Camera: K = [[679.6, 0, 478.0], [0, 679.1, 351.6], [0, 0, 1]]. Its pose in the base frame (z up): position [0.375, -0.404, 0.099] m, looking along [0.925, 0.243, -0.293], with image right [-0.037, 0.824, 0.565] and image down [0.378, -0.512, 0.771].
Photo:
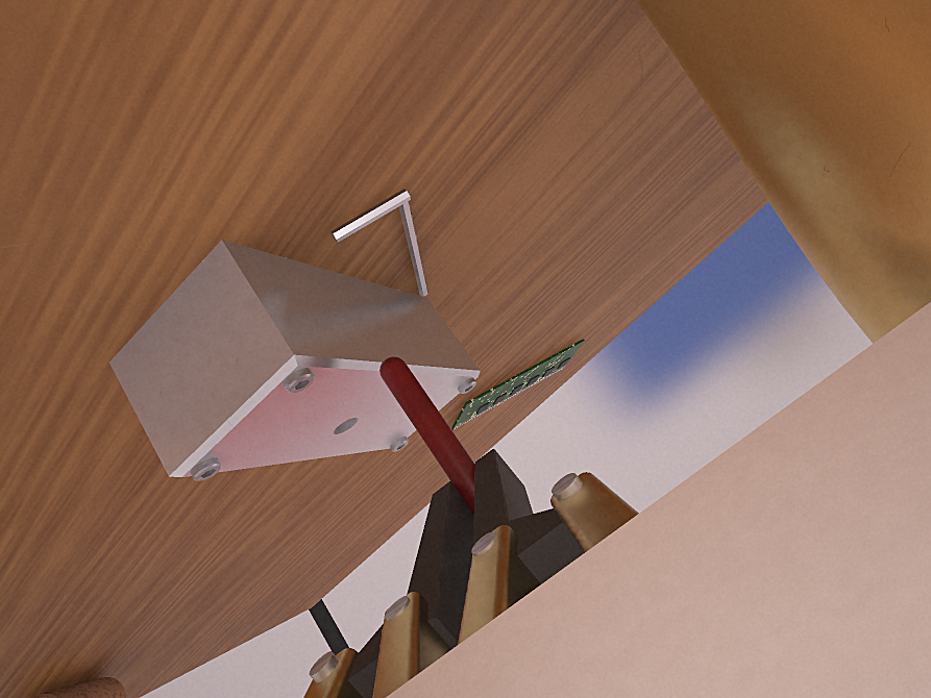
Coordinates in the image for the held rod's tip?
(386, 360)
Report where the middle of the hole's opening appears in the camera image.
(345, 425)
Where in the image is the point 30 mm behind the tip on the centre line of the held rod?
(454, 460)
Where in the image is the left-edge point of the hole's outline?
(333, 433)
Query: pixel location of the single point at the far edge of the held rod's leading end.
(387, 362)
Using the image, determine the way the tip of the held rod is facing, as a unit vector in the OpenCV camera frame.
[-0.57, -0.77, 0.29]
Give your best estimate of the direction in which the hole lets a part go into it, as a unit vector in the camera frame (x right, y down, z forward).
[-0.57, -0.77, 0.29]
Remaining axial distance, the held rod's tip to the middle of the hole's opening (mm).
3.4 mm
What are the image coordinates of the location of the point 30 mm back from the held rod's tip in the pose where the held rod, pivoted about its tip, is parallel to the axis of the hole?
(454, 460)
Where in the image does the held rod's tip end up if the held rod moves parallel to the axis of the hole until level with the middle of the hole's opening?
(379, 349)
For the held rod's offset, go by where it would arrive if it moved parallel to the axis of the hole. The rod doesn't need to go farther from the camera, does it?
Yes, it does.
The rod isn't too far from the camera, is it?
No, it isn't.
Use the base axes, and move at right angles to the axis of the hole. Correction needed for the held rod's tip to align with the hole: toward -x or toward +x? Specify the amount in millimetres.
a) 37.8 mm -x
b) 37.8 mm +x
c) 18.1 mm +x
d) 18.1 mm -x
b
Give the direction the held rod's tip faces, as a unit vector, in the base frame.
[0.00, 0.00, -1.00]
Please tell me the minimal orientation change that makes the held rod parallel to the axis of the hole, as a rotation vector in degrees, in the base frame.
[0, 0, 0]
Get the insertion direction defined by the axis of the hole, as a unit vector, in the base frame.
[0.00, 0.00, -1.00]
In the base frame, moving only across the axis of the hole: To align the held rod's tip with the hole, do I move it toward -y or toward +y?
-y
